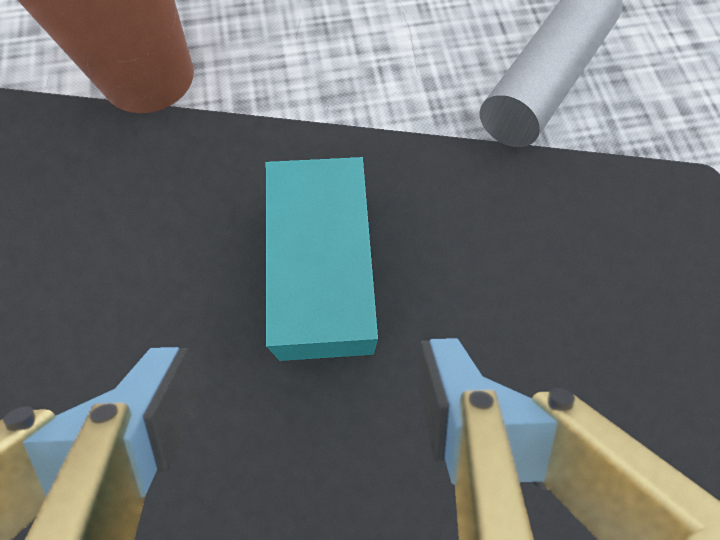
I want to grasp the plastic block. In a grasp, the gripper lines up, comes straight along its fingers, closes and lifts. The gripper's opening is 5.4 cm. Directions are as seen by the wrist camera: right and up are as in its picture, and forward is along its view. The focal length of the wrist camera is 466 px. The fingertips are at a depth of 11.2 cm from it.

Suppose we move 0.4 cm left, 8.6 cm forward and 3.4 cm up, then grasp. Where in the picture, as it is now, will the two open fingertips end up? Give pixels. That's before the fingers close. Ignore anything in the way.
(256, 247) and (383, 244)

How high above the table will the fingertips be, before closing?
2.7 cm

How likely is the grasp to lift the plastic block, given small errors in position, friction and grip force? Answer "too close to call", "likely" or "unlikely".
likely

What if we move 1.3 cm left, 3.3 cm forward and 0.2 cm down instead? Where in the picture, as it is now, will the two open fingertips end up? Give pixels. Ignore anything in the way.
(188, 354) and (362, 348)

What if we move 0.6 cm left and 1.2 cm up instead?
(170, 321) and (395, 314)
